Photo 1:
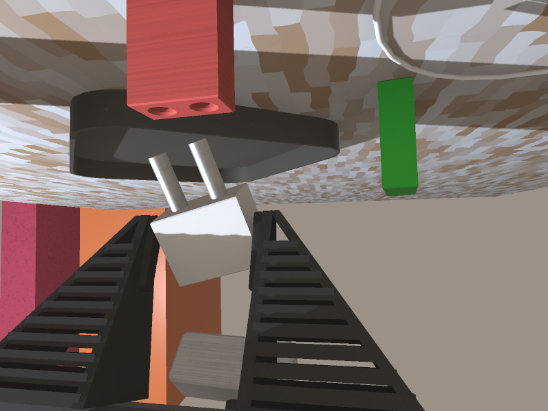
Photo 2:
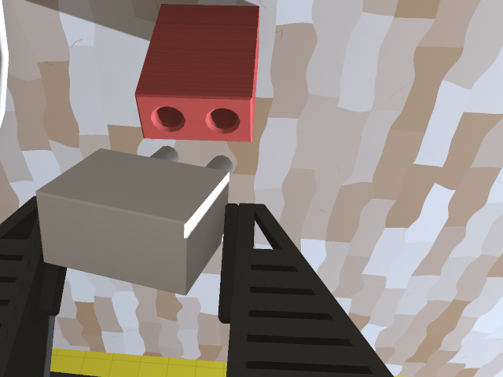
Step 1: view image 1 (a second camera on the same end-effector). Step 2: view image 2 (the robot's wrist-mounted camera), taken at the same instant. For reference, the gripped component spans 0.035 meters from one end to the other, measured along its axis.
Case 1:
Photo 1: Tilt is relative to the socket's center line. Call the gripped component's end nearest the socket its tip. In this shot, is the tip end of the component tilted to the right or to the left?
It's tilted to the left.

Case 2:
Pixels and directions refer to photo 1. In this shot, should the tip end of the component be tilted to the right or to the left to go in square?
It should be tilted to the right.

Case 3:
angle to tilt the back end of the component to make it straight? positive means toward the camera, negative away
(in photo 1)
+15.0°

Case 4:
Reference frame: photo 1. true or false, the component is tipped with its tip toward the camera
true

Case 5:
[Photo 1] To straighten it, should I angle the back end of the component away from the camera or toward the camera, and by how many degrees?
Toward the camera, 15.0 degrees

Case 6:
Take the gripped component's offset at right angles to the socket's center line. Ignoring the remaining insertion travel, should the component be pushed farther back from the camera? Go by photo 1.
Yes.

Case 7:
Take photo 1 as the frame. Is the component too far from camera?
No

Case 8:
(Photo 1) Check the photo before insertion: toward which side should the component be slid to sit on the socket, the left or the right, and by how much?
The right, 1.7 mm

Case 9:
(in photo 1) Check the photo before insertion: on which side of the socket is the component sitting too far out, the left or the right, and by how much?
The left, 1.7 mm
